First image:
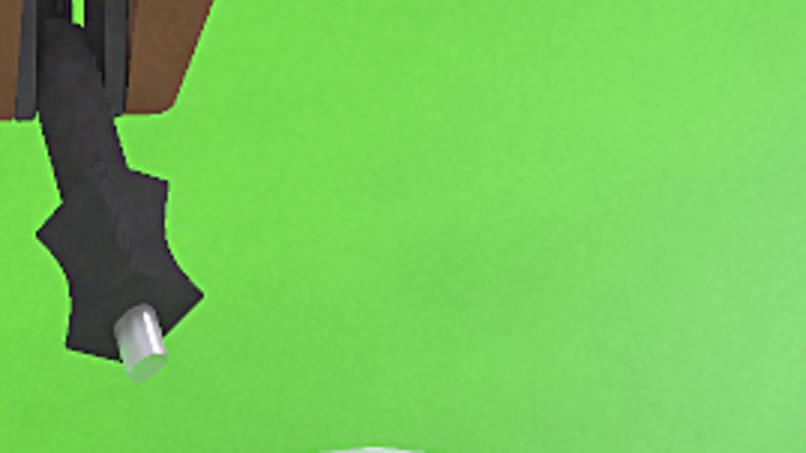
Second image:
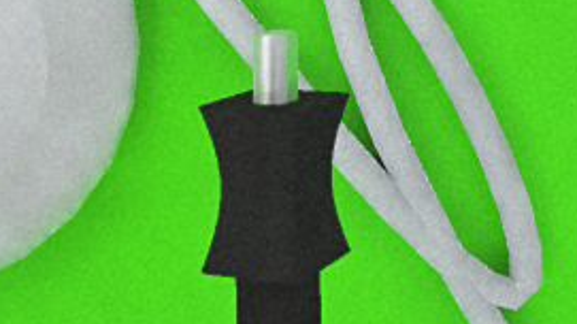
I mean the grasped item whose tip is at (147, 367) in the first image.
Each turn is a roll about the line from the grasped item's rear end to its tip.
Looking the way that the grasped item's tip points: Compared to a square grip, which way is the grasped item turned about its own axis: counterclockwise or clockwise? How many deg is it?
25.2° counterclockwise
